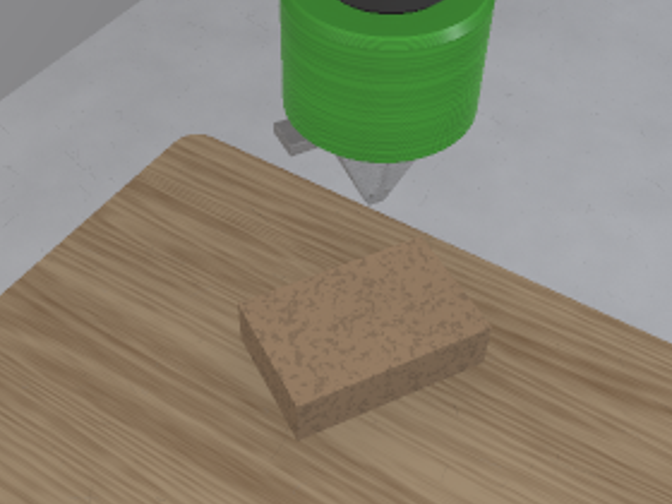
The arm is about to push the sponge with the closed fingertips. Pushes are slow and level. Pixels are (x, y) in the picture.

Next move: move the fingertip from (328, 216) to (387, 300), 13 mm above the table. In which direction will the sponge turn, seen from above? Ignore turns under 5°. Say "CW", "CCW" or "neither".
CW
